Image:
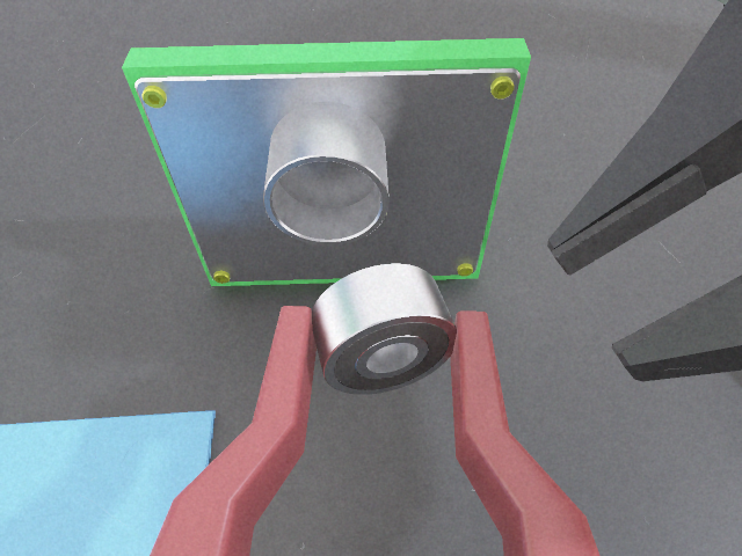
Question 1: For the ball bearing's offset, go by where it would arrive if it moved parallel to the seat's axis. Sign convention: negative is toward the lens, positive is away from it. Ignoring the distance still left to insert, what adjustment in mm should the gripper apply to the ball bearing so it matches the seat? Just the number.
6.5
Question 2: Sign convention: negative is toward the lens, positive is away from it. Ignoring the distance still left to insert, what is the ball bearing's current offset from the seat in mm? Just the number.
-6.5
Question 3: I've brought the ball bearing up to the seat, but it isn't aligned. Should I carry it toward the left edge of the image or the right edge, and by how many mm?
The left edge, 13.5 mm
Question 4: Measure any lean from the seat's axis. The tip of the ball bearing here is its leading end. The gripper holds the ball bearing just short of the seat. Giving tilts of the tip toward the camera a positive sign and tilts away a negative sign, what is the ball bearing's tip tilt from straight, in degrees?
-1.9°
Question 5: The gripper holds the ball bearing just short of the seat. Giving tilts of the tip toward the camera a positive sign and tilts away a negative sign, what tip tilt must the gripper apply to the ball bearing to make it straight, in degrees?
+1.9°
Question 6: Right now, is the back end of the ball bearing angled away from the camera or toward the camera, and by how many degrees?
Toward the camera, 1.9 degrees
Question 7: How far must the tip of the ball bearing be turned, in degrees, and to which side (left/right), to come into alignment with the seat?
13.6 degrees, right
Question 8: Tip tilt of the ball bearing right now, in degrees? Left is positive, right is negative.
+13.6°
